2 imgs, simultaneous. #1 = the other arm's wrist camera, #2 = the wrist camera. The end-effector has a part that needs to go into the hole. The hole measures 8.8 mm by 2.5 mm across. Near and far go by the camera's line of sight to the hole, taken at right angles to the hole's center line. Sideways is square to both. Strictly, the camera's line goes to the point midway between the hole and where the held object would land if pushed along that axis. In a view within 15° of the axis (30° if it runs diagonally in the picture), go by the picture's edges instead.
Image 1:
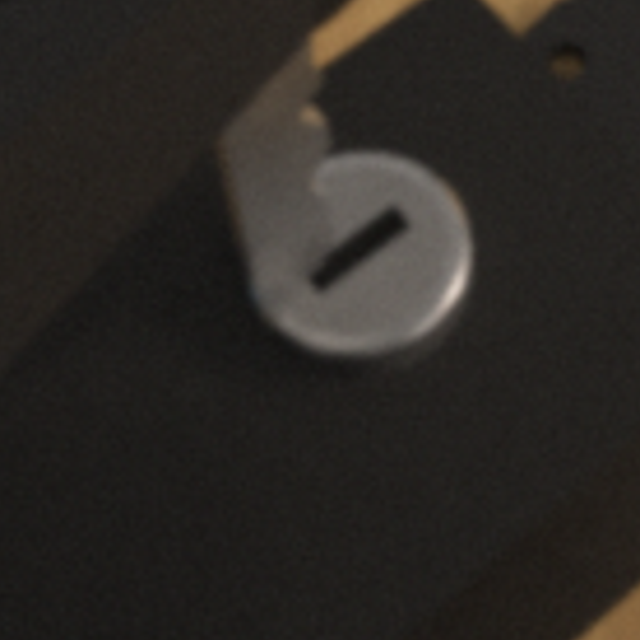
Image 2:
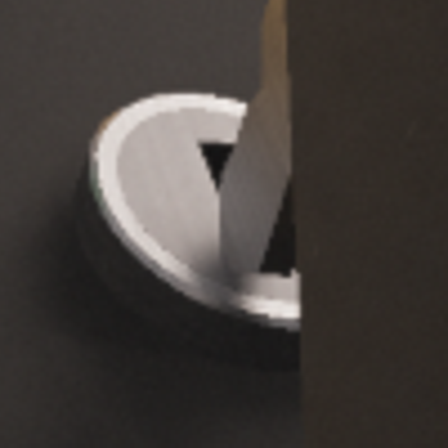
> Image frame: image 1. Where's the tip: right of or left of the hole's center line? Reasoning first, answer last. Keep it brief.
Tip at x=300, y=268, hole at x=357, y=249
Gap along the axis ≈ 0.2 mm
Pushed straight in, it lands at x=300, y=269
Its miss has a component of 59.6 px left
Scale that way ≈ 13.35 px/mm
Offset = 59.6 / 13.35 = 4.5 mm
So: left

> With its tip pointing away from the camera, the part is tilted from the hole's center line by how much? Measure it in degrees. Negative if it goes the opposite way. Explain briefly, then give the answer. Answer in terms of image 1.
If it were straight, the part would be seen about 27° from end-on
It's seen about 30° from end-on
Its rear end leans 30 - 27 = 3° away from the camera, so its tip points towards the camera
So: -3

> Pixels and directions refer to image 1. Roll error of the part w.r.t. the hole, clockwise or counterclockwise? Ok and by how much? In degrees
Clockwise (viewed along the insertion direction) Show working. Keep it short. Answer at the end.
Across its tip, its midline runs from x=286, y=277 to x=314, y=259
Matched to the hole, that would run from x=287, y=277 to x=313, y=258
So it's rolled about 2° clockwise
So: 2 degrees clockwise
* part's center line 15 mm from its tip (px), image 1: x=280, y=162
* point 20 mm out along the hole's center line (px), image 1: x=332, y=117
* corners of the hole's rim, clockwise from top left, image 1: x=300, y=272, x=393, y=203, x=413, y=225, x=320, y=295
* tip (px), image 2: x=240, y=255
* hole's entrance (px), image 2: x=240, y=200
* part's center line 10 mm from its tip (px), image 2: x=281, y=130
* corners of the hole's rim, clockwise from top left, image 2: x=196, y=140, x=237, y=144, x=288, y=264, x=244, y=260
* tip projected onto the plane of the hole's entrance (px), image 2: x=239, y=258
